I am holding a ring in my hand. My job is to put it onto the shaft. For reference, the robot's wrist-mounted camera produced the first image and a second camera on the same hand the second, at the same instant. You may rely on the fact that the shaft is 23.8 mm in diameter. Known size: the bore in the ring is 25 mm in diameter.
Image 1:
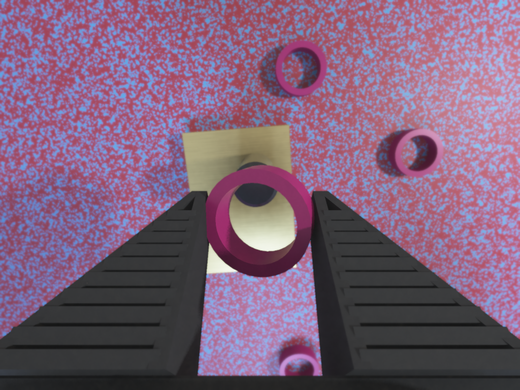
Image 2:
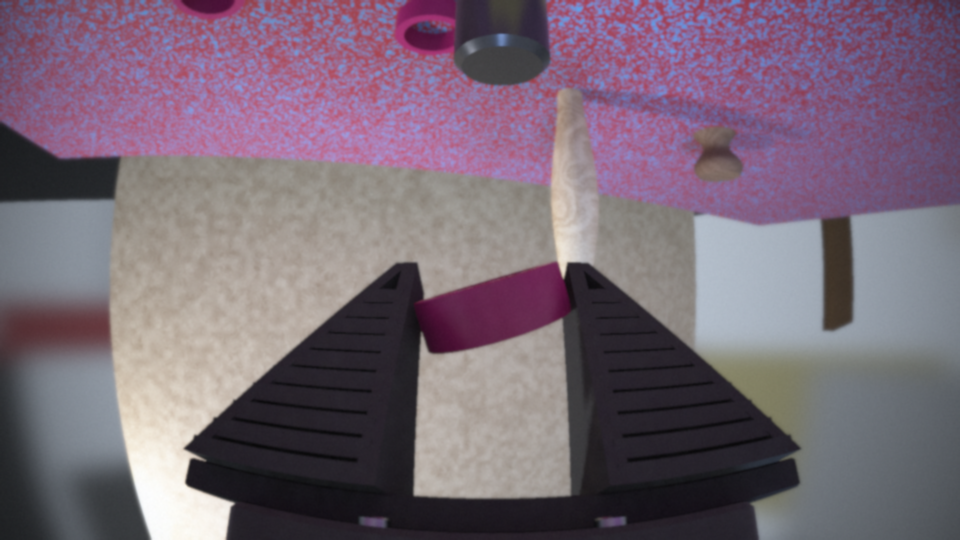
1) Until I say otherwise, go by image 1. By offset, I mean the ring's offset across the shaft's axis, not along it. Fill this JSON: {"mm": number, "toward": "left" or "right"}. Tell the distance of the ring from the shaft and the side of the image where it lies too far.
{"mm": 4, "toward": "right"}
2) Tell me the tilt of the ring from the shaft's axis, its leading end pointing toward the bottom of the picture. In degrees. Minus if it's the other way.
1.4
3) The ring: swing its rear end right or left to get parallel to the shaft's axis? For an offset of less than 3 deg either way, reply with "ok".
Right
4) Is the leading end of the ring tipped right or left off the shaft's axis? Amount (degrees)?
Right, 16.4 deg
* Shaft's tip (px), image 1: (255, 185)
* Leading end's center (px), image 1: (264, 215)
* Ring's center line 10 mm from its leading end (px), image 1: (255, 224)
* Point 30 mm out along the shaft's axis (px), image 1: (254, 200)
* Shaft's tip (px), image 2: (502, 67)
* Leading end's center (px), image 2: (485, 281)
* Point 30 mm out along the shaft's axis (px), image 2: (503, 184)
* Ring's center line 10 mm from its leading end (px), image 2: (498, 325)
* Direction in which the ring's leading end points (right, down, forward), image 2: [-0.28, -0.96, 0.01]
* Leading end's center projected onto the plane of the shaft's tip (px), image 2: (486, 68)
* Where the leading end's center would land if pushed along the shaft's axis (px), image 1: (262, 184)
